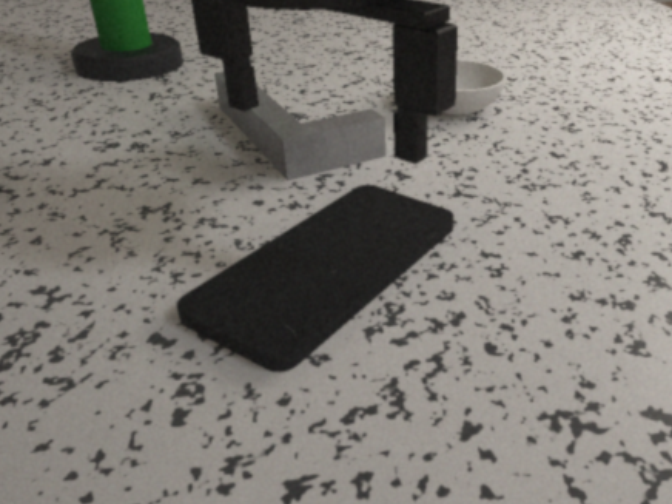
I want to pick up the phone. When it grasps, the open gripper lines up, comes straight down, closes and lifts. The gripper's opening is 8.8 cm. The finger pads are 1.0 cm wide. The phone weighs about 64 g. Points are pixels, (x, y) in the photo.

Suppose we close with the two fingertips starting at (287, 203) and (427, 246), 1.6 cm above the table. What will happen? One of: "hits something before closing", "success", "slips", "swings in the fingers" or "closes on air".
closes on air
